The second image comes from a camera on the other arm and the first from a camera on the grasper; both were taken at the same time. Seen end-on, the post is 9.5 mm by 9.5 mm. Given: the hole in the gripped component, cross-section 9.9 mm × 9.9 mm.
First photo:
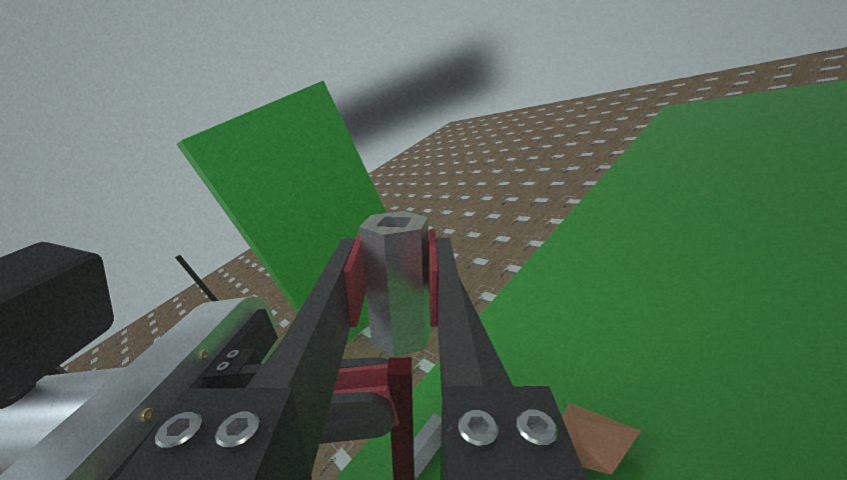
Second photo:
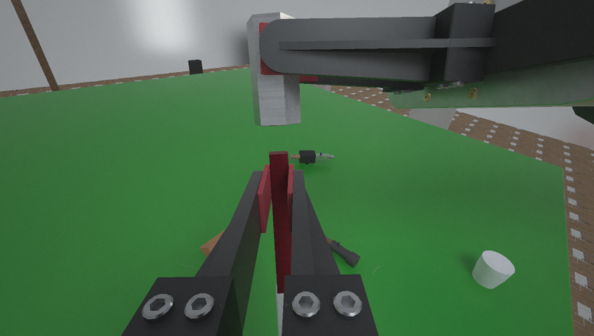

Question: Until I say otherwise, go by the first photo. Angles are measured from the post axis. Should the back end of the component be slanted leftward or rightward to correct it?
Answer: It should be slanted rightward.
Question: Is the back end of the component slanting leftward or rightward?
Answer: It slants leftward.
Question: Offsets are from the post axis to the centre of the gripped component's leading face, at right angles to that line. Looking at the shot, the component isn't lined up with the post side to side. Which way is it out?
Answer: Right
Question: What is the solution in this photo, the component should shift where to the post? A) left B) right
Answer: A
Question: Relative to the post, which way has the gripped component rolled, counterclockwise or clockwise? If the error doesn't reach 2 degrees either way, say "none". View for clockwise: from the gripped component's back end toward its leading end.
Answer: Clockwise
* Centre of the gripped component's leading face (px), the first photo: (402, 336)
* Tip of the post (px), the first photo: (399, 365)
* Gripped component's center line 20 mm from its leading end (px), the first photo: (399, 291)
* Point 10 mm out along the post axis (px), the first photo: (398, 345)
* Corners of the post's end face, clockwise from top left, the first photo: (388, 357), (411, 357), (411, 374), (386, 374)
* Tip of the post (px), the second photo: (278, 152)
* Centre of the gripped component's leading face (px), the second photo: (277, 124)
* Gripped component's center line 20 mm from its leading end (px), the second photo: (275, 82)
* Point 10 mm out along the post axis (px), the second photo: (277, 132)
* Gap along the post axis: 14.2 mm
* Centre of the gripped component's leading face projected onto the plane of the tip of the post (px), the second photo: (279, 152)
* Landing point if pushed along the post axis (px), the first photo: (403, 366)
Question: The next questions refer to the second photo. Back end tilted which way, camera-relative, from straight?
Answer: Toward the camera.
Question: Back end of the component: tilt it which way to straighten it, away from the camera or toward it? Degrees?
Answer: Away from the camera, 2°
